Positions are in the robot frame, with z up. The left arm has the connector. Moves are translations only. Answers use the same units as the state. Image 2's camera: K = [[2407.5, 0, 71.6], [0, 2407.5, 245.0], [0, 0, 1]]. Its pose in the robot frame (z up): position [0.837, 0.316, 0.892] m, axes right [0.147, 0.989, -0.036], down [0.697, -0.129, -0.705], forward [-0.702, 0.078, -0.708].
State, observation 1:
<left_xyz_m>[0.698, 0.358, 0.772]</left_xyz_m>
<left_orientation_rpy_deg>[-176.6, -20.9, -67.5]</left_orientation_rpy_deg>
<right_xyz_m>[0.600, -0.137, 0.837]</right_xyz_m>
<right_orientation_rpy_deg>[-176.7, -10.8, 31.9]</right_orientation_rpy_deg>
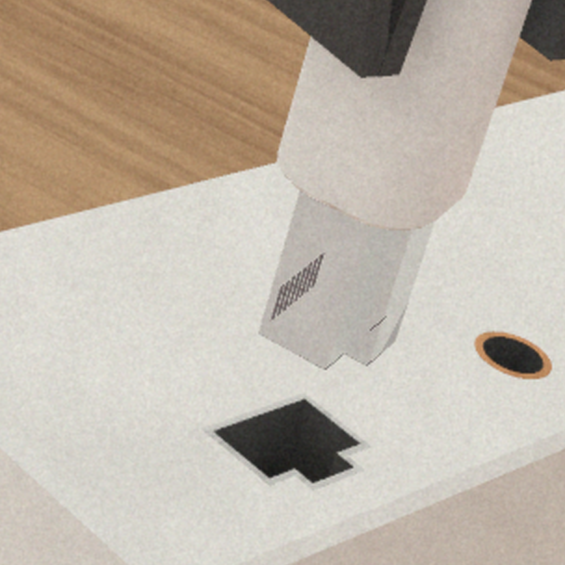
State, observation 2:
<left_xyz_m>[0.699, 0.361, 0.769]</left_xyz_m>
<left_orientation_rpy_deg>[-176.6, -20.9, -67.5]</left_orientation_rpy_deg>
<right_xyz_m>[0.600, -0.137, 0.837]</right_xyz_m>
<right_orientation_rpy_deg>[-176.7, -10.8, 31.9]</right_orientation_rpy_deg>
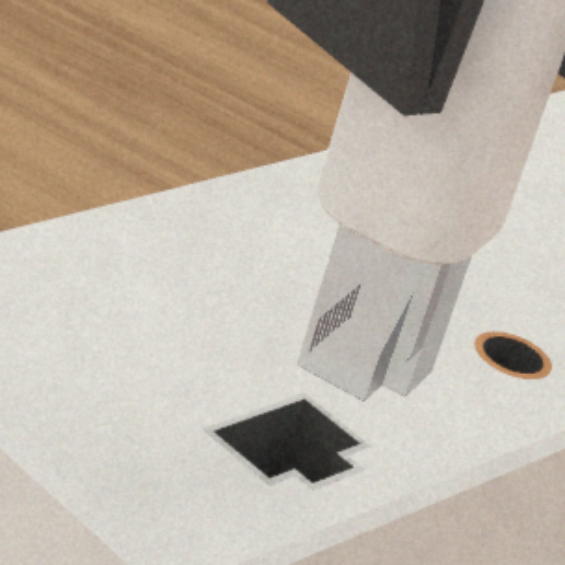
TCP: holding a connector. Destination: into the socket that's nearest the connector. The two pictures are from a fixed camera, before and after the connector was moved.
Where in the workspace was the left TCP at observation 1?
[0.698, 0.358, 0.772]
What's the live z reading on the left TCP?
0.769 m
